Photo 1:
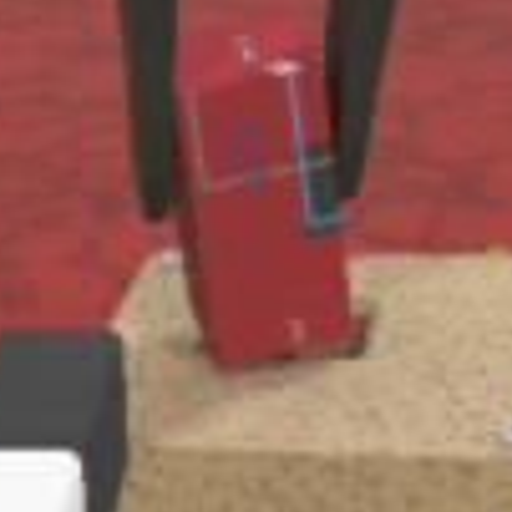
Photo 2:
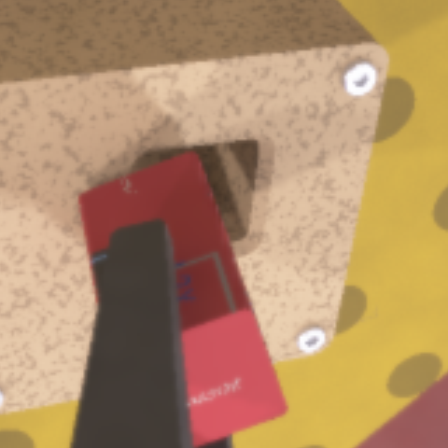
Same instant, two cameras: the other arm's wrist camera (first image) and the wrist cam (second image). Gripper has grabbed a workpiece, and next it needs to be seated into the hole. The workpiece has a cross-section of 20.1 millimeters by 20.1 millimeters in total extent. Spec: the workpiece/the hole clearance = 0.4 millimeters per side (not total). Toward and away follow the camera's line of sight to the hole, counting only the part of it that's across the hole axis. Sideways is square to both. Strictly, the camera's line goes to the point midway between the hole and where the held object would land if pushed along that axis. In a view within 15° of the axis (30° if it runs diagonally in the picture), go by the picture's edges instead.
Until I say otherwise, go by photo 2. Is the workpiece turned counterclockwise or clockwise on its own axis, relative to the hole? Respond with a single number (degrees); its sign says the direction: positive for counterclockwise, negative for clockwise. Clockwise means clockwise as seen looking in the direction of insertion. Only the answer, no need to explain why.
21
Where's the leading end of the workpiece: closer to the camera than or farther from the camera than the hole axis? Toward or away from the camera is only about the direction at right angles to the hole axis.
Closer
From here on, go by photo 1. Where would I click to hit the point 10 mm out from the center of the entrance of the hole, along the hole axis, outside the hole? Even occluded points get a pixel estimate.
(288,261)
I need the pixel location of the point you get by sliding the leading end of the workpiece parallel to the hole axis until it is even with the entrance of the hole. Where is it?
(271,350)
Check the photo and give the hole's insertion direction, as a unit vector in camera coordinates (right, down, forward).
[0.06, 0.92, 0.38]
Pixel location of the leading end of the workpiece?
(270,319)
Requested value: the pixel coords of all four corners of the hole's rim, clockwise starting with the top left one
(231,298), (370,301), (354,355), (207,351)
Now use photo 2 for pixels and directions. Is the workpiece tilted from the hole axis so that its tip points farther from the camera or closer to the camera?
Farther
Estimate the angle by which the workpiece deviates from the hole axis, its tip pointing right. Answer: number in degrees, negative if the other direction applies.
7
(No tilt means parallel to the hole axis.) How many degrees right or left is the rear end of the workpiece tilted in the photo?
7° left.
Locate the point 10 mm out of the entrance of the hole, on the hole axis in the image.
(221,239)
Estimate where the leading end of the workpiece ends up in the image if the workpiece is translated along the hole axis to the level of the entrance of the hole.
(147,205)
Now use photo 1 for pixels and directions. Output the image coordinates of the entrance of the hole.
(290,326)
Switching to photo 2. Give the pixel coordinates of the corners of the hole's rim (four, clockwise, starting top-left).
(143,159), (265,143), (251,246), (138,264)
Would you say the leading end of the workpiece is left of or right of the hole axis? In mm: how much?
8 mm left
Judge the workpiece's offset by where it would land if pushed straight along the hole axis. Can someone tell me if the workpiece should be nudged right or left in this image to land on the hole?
It should be nudged right.
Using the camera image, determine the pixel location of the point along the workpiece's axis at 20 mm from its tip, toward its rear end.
(175,294)
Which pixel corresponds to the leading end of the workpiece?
(156,222)
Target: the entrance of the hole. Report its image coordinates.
(200,205)
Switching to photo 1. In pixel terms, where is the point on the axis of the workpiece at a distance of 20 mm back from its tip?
(252,195)
